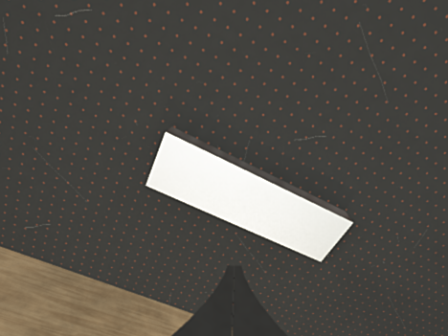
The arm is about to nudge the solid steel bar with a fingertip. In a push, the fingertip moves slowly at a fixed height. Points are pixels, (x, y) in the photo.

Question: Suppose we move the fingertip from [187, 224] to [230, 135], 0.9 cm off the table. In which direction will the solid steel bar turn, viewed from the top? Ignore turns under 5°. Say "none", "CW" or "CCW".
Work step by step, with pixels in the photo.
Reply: In the photo, it goes mostly up.
The center of mass is at [251, 199].
The push's line passes left of the center of mass.
Pushing up, left of the center of mass, turns it clockwise.
Answer: CW
